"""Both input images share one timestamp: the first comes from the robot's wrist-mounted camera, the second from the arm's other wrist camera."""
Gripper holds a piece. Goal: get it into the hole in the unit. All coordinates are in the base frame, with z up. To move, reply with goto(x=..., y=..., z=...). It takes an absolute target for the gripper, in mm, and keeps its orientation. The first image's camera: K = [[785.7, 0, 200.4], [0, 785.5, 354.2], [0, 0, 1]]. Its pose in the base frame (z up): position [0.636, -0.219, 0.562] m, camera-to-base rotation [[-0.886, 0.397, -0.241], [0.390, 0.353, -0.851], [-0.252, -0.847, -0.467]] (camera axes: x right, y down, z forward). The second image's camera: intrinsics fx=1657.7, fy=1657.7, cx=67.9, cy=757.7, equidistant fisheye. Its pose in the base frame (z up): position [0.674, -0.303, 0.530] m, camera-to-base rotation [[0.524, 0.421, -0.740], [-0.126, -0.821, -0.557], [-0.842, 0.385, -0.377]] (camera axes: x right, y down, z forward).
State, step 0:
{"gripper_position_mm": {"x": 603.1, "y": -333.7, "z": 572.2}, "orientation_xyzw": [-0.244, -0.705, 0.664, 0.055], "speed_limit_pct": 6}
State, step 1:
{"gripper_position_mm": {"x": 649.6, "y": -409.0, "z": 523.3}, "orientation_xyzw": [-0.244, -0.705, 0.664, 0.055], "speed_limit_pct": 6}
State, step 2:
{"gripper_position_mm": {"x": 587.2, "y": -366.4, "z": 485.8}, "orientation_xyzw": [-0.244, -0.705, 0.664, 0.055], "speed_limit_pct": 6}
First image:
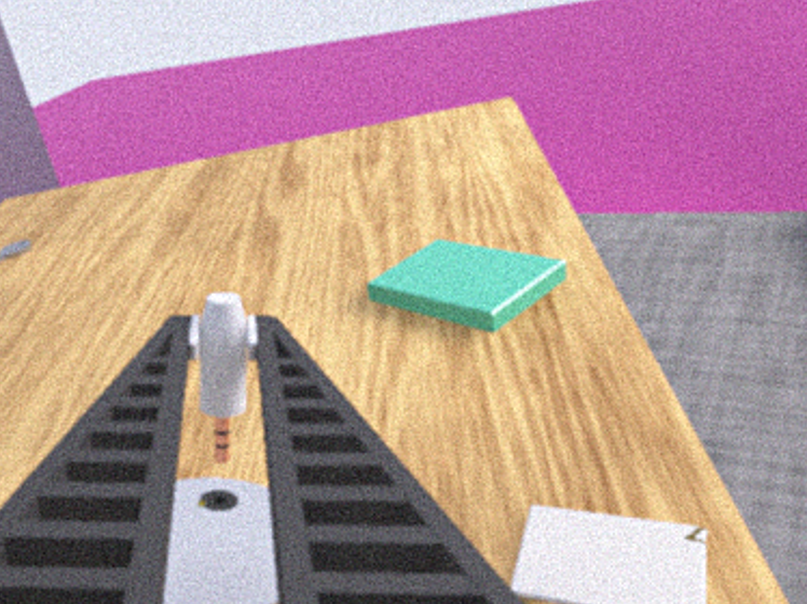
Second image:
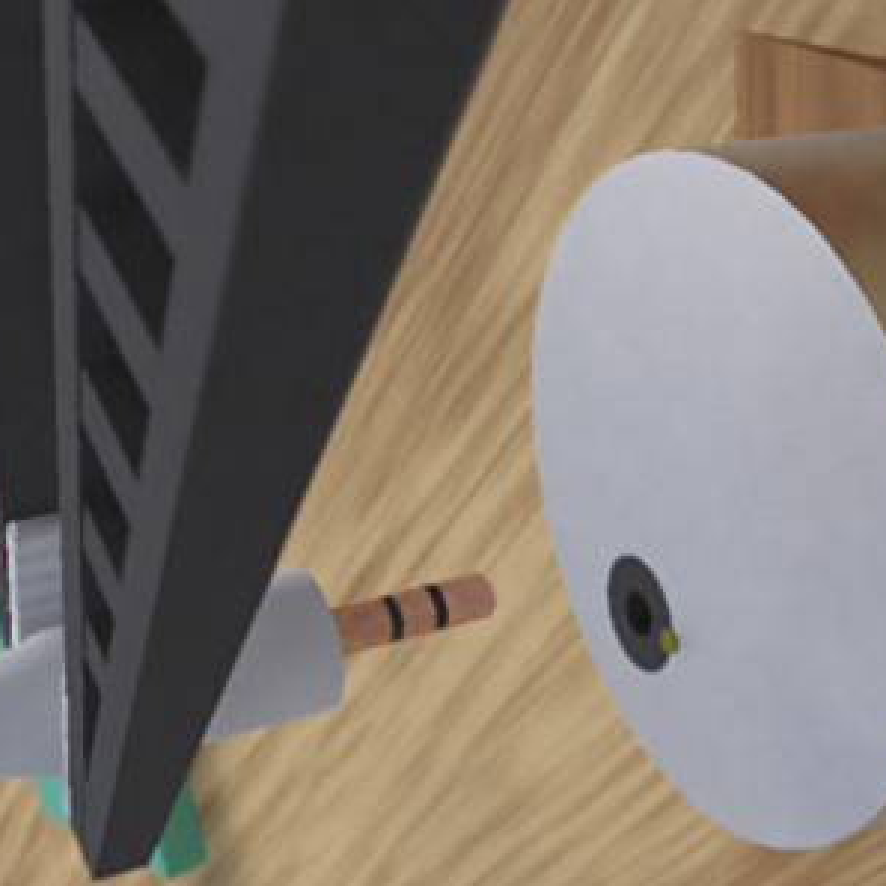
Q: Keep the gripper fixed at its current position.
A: goto(x=587.2, y=-366.4, z=485.8)
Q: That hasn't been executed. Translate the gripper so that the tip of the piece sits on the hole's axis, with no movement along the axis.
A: goto(x=584.8, y=-373.4, z=485.1)
